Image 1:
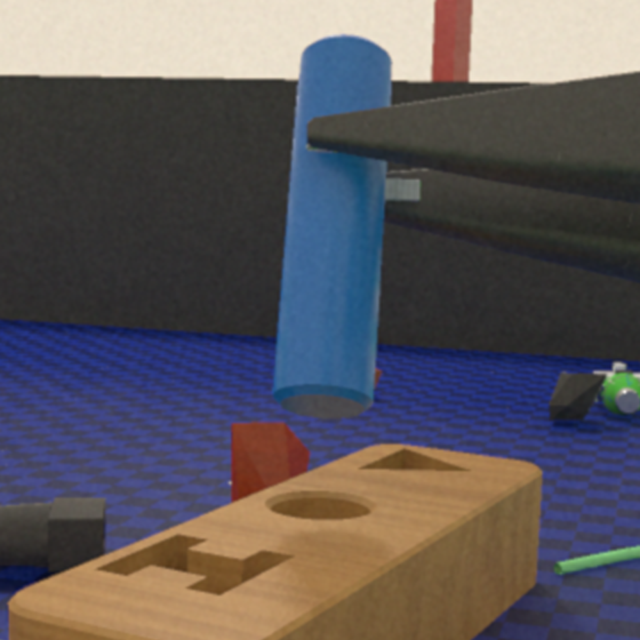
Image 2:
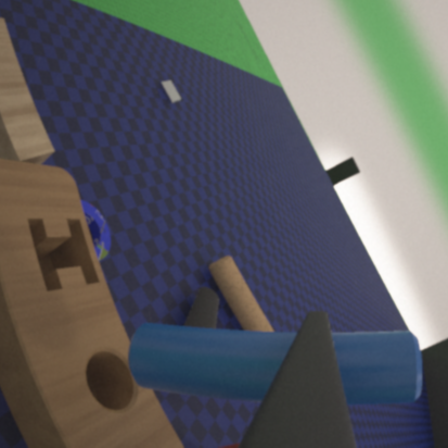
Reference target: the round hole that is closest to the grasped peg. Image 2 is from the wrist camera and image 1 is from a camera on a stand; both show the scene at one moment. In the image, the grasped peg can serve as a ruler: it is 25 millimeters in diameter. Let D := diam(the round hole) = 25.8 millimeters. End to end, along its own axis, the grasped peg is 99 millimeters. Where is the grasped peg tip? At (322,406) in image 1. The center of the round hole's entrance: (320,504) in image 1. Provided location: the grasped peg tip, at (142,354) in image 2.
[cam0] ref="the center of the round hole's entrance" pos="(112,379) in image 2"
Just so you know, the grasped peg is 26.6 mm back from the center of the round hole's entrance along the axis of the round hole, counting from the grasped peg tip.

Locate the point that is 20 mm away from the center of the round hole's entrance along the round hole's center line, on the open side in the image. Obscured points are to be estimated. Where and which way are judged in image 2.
(141,370)
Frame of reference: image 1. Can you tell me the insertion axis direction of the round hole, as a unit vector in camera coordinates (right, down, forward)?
[-0.03, 0.99, 0.16]
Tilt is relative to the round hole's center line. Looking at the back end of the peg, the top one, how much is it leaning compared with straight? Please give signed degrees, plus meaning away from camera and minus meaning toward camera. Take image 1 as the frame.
+27°
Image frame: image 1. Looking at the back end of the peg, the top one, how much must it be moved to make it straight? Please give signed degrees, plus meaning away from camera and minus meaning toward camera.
-27°
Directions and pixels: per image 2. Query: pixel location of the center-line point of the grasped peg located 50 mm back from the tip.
(271,367)
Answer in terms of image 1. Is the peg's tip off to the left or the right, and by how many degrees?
The left, 2°
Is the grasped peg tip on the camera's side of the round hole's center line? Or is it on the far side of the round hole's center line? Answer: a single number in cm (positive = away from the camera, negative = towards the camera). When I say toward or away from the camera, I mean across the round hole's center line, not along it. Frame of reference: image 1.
-0.60
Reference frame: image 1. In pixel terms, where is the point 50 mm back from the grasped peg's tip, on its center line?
(335,222)
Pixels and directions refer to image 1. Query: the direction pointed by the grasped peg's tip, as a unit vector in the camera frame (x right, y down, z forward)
[-0.06, 0.95, -0.30]
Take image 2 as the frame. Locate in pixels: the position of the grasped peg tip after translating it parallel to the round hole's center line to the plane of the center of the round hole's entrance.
(103,369)
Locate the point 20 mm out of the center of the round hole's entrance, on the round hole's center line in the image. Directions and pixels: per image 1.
(323,428)
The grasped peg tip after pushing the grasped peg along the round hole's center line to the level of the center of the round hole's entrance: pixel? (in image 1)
(319,510)
